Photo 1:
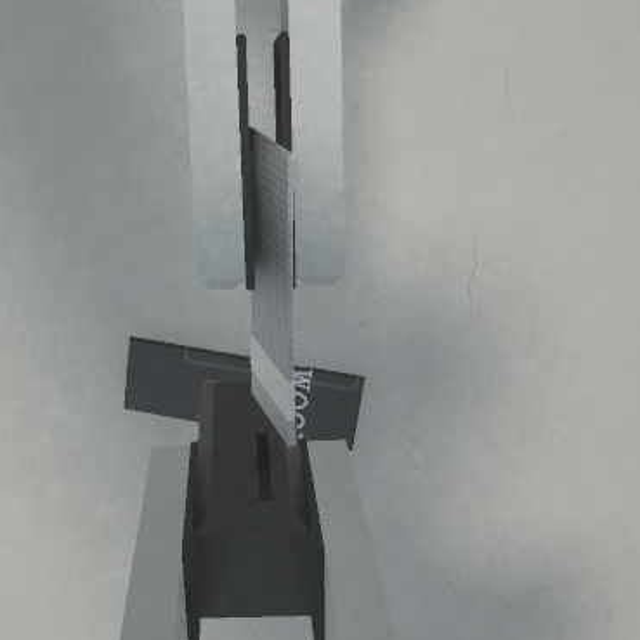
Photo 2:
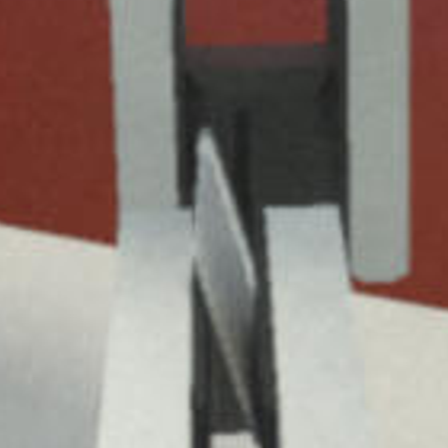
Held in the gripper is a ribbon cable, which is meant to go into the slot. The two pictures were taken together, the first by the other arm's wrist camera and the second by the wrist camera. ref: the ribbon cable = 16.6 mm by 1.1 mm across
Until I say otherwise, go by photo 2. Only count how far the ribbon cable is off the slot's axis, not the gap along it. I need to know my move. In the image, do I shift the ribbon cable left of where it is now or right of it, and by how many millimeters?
Right of it, 1.5 mm

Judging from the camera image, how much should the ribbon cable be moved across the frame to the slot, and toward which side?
1.5 mm toward the right

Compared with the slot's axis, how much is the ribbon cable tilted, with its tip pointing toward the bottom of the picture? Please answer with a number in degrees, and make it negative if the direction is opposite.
-2

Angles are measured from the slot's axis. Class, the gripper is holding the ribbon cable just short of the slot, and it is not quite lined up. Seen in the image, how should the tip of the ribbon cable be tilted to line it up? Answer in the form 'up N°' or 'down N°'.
down 2°

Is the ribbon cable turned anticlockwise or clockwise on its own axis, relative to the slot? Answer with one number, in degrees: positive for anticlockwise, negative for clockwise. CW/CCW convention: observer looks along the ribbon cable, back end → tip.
+16

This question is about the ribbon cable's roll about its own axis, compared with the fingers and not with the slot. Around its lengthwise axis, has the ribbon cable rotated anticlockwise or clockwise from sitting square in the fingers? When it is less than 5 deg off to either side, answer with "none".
anticlockwise

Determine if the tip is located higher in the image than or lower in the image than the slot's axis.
higher

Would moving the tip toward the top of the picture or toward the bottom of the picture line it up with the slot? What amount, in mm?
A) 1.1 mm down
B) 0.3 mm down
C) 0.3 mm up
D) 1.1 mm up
A

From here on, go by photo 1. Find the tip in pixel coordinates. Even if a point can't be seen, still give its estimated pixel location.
(272, 417)

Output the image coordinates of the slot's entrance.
(263, 463)

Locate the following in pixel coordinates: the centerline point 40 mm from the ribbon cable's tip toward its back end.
(268, 144)

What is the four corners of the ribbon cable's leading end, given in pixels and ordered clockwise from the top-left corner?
(251, 392), (258, 391), (295, 445), (288, 446)

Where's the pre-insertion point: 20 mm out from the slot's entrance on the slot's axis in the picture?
(259, 344)

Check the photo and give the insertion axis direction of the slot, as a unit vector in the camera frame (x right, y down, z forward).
[0.06, 0.90, 0.42]

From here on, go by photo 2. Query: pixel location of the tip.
(230, 204)

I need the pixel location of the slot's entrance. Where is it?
(243, 194)

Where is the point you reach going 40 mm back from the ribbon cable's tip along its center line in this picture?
(227, 348)

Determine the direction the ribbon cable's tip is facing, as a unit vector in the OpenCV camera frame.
[0.04, -0.17, 0.98]

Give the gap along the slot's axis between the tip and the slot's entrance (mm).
8.7 mm

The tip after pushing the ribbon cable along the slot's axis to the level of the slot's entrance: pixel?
(229, 184)

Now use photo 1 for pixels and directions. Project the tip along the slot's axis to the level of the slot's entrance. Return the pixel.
(273, 467)
